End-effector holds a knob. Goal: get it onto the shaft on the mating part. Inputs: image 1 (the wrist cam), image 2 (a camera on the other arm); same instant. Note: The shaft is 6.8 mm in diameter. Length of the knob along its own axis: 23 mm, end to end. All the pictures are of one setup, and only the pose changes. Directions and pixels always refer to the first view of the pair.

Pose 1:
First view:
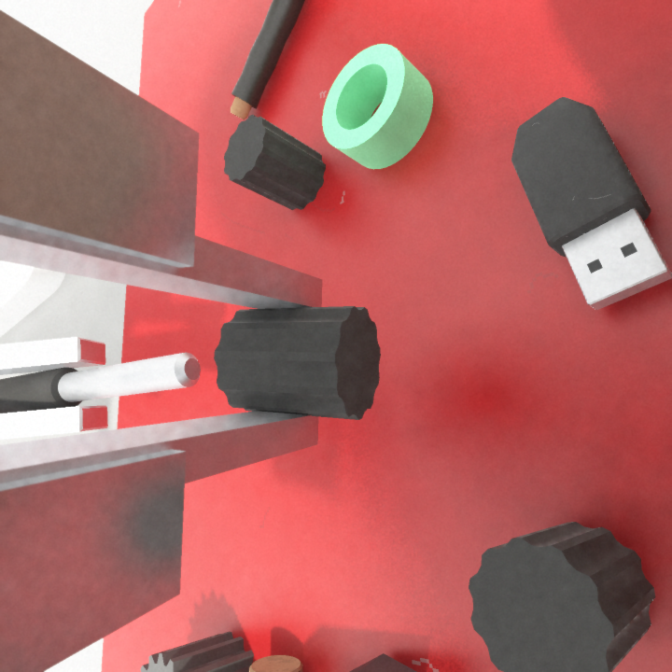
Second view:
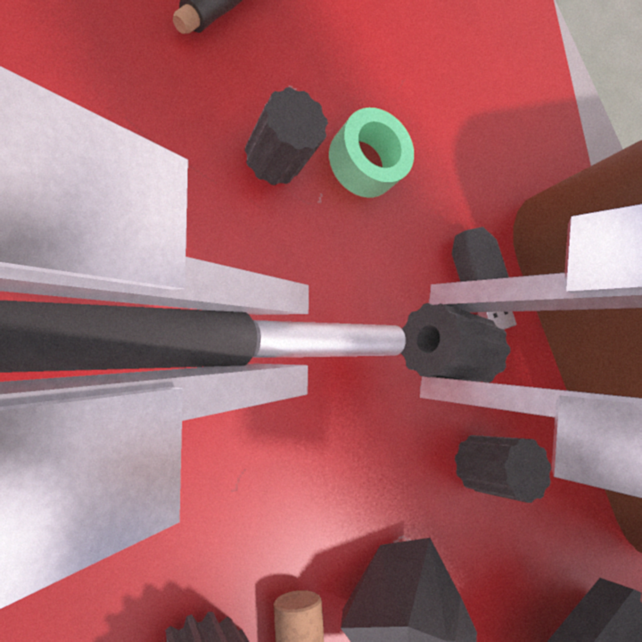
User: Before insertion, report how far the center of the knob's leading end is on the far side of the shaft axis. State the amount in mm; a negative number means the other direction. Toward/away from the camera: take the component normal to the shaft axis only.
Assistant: 1.7

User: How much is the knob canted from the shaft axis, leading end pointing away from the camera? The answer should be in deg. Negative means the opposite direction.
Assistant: -2

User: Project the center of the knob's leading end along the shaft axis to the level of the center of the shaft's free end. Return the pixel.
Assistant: (198, 367)

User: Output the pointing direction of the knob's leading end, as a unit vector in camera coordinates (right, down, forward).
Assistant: [-0.90, 0.00, 0.44]

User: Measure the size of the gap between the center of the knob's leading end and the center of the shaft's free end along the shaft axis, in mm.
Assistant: 12.3 mm

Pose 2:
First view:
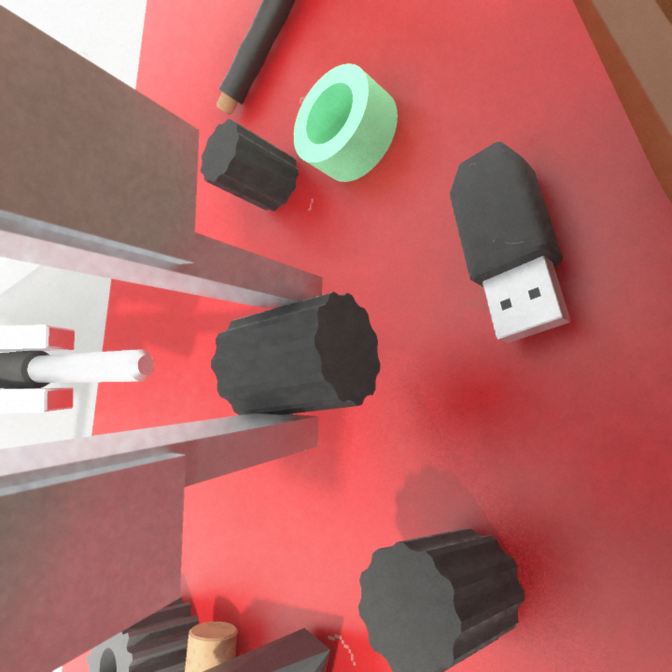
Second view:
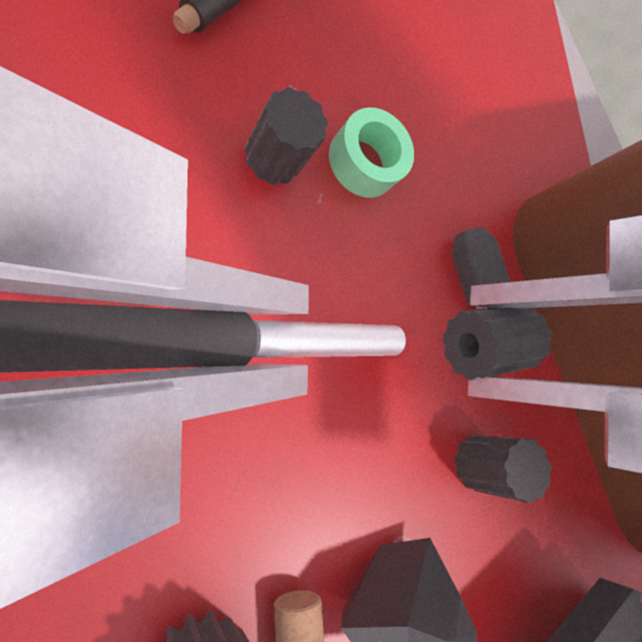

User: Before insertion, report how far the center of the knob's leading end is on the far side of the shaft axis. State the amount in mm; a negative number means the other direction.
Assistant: 0.8

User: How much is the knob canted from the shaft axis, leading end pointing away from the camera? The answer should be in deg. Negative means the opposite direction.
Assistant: 6

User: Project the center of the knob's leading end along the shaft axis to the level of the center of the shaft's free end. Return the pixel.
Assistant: (148, 370)

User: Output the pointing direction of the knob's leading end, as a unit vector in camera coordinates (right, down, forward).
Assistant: [-0.81, 0.18, 0.56]

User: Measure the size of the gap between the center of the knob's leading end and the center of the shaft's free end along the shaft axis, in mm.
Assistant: 27.4 mm

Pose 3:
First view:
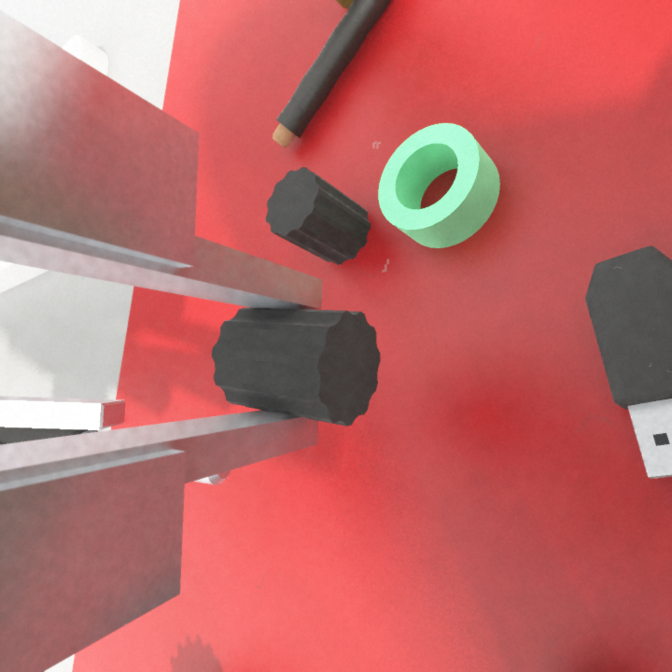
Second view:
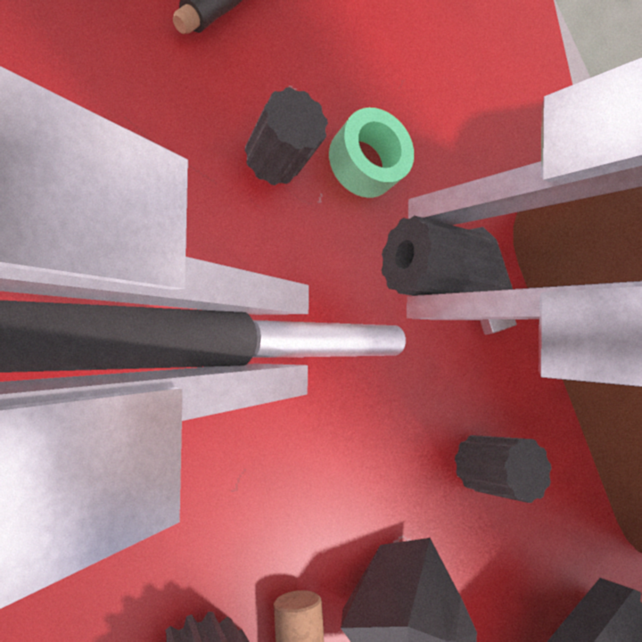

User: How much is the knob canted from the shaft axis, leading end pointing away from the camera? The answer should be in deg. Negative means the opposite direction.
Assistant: 7

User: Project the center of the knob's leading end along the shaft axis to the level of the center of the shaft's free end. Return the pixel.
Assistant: (235, 356)

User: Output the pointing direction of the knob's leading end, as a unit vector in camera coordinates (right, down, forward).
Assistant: [-0.82, -0.05, 0.56]

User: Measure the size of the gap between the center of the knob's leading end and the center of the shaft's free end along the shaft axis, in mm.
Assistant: 3.5 mm

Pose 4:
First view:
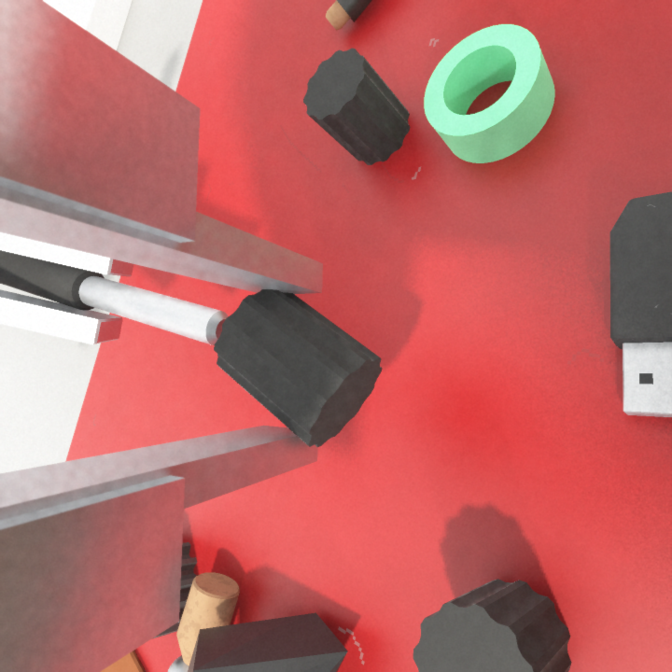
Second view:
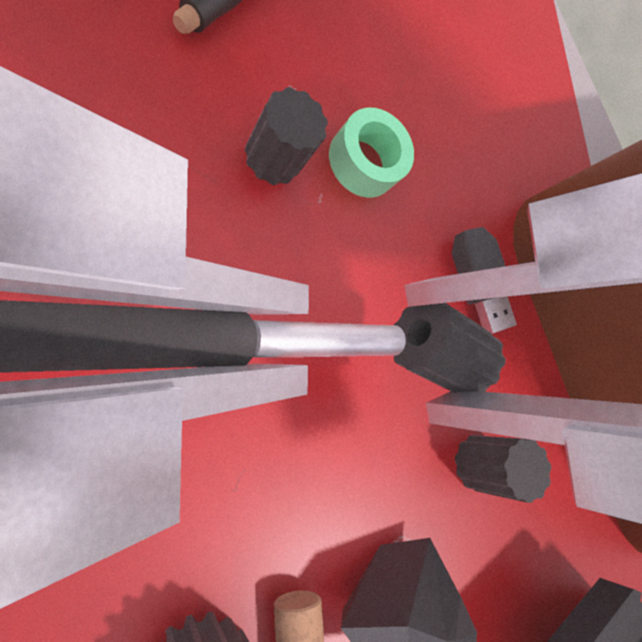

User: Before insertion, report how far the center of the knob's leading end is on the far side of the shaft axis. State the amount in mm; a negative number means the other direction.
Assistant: -0.4

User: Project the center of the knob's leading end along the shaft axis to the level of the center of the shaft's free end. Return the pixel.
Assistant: (225, 320)

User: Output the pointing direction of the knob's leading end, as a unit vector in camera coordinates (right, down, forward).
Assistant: [-0.74, -0.56, 0.37]

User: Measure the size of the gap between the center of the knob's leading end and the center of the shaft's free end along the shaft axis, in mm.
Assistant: 7.0 mm

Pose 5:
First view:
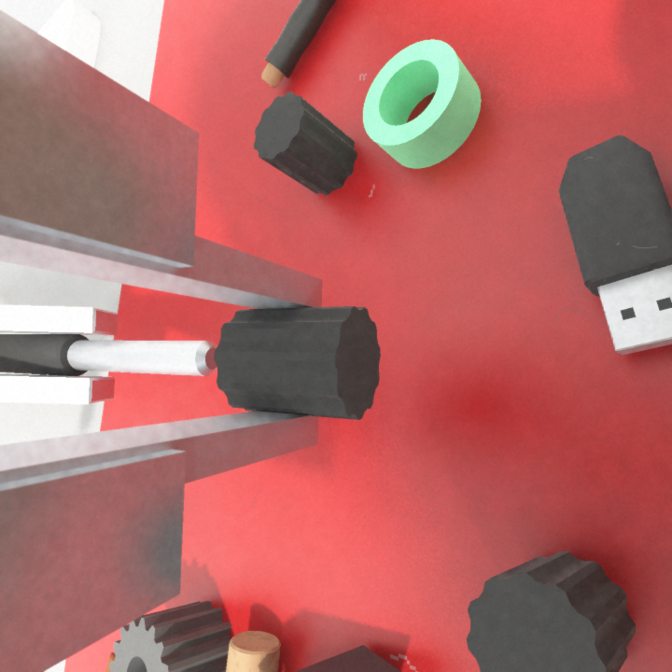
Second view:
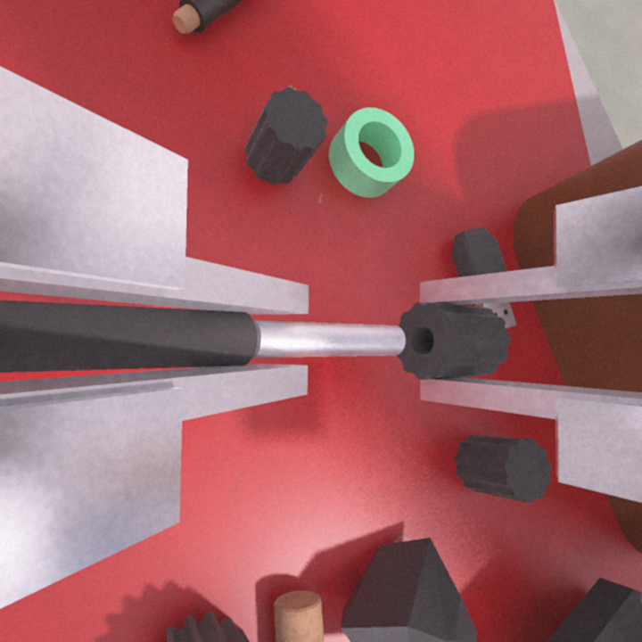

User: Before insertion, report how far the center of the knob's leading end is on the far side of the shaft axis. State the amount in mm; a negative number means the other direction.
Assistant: 0.0

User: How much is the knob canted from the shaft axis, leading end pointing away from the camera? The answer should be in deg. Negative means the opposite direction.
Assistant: 0

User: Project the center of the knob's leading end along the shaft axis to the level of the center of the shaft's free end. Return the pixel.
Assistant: (212, 358)

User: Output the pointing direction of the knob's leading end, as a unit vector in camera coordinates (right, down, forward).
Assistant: [-0.90, 0.00, 0.44]

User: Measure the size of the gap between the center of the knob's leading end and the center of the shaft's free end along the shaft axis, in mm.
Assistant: 8.2 mm

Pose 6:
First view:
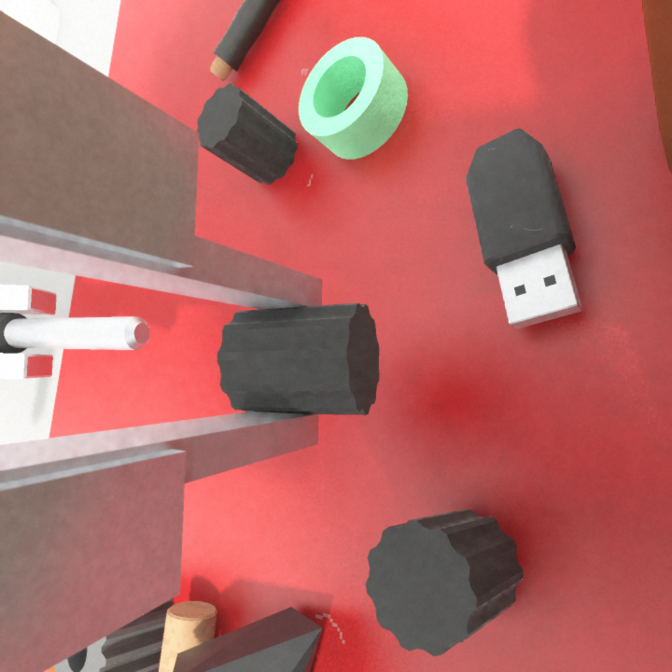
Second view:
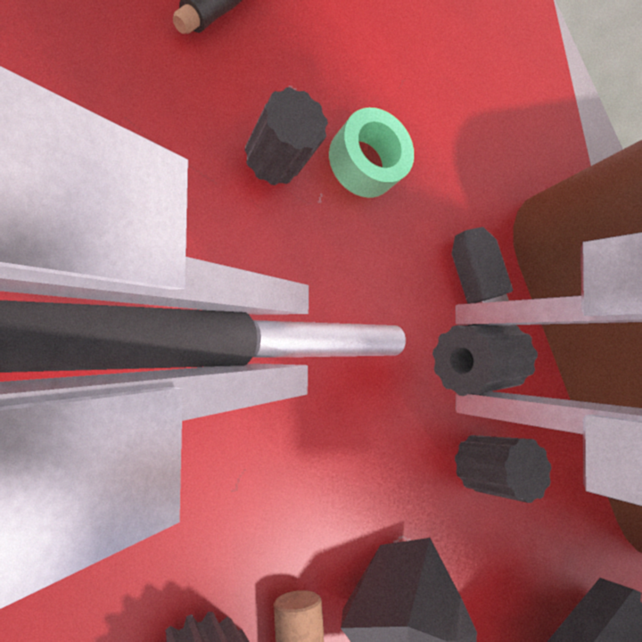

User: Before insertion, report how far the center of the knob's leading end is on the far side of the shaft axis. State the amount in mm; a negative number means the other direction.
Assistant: 0.7

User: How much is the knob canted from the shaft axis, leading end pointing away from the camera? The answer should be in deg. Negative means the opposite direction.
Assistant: -3

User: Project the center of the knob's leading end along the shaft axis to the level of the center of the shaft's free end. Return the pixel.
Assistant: (144, 358)

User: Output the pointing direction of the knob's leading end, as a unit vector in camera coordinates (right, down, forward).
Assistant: [-0.94, 0.04, 0.35]

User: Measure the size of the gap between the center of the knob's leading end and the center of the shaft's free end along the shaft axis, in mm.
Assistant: 24.6 mm
